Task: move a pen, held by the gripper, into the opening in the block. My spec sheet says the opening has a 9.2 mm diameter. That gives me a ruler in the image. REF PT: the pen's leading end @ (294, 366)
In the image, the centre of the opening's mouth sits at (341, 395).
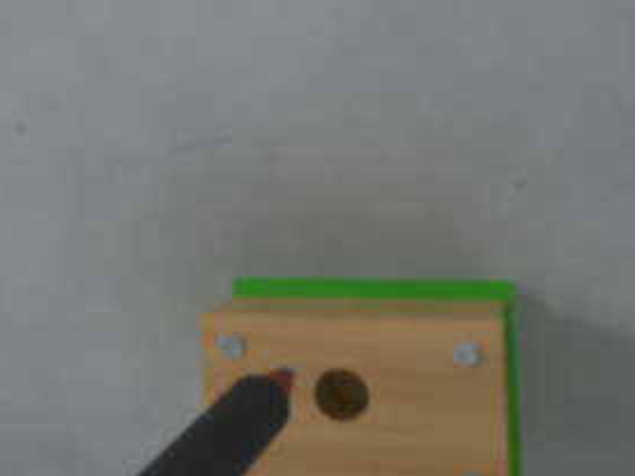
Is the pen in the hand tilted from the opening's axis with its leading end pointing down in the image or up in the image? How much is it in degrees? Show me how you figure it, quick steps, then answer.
Leading end at (294, 366)
30 mm back along its center line: (229, 436)
If it were straight, that would be at (252, 403)
The difference has a component of 35.8 px down in the image
At about 8.07 px/mm, that's 35.8 / 8.07 = 4.4 mm
Its back end leans asin(4.4 / 30) = 8° that way, so its leading end points up in the image
Answer: Up, 8°

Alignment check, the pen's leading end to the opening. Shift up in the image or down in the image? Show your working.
Leading end at (294, 366), opening at (341, 395)
Gap along the axis ≈ 34.1 mm
Pushed straight in, it lands at (328, 337)
Its miss has a component of 57.2 px up in the image
Scale that way ≈ 5.8 px/mm
Offset = 57.2 / 5.8 = 9.9 mm
Answer: Down

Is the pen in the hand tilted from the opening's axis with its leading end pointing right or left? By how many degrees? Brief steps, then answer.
Leading end at (294, 366)
30 mm back along its center line: (229, 436)
If it were straight, that would be at (252, 403)
The difference has a component of 24.3 px left
At about 8.11 px/mm, that's 24.3 / 8.11 = 3.0 mm
Its back end leans asin(3.0 / 30) = 6° that way, so its leading end points right
Answer: Right, 6°
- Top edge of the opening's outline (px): (340, 368)
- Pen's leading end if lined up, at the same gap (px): (308, 435)
